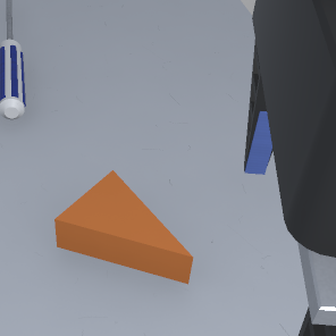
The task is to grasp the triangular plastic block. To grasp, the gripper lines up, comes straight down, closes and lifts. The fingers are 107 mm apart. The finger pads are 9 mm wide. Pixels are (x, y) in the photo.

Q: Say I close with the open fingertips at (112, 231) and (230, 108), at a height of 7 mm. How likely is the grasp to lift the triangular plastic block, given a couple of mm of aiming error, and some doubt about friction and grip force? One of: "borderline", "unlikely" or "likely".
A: unlikely
